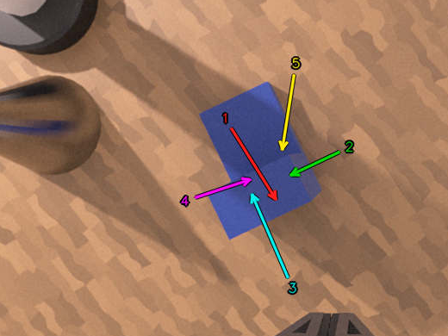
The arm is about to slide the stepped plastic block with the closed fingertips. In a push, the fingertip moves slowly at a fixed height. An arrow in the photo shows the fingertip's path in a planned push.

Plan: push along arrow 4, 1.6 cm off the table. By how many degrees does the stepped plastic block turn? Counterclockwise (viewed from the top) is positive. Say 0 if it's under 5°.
0
